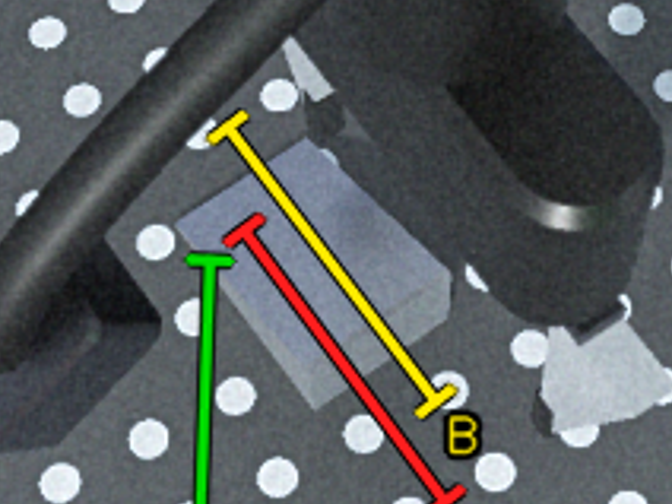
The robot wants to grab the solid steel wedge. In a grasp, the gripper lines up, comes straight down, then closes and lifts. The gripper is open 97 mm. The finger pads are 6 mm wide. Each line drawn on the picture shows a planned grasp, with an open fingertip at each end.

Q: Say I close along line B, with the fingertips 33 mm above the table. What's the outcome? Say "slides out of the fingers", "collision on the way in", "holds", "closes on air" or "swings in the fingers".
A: closes on air
